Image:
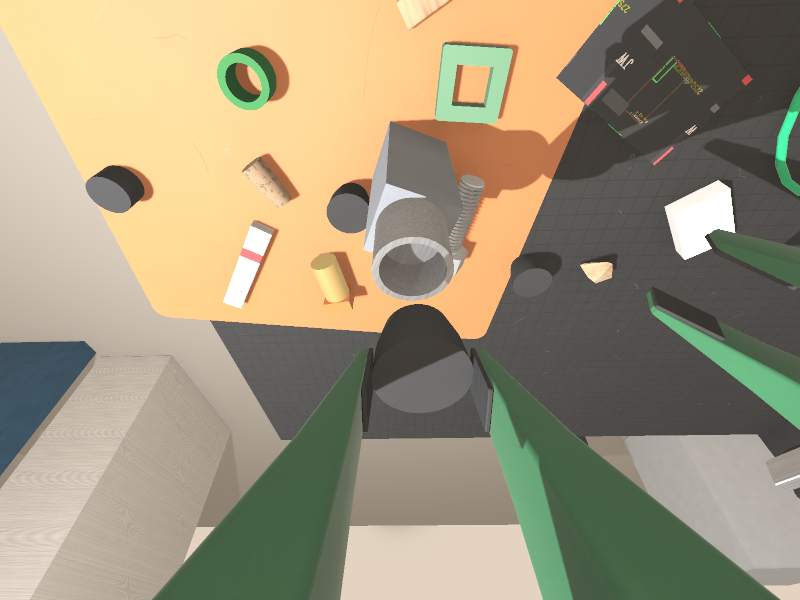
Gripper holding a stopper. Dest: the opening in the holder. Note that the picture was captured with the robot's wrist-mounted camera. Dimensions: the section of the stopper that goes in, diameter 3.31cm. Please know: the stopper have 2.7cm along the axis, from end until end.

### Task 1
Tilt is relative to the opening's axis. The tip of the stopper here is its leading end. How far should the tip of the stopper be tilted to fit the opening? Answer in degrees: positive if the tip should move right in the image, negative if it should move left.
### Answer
+3°
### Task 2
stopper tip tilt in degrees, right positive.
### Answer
-3
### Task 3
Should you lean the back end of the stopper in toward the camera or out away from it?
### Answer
away
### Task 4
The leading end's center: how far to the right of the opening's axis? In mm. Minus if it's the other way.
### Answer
0.6
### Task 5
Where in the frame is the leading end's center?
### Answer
(416, 331)
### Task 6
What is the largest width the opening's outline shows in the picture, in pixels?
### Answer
68
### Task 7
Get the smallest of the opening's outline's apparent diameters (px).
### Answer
53
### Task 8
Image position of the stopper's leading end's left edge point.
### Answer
(384, 333)
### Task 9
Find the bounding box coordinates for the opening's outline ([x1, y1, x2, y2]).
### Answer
[378, 243, 446, 296]
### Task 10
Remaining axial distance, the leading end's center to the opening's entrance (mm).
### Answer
40.2 mm
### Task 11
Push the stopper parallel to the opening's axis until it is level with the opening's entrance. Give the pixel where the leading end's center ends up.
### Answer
(413, 269)
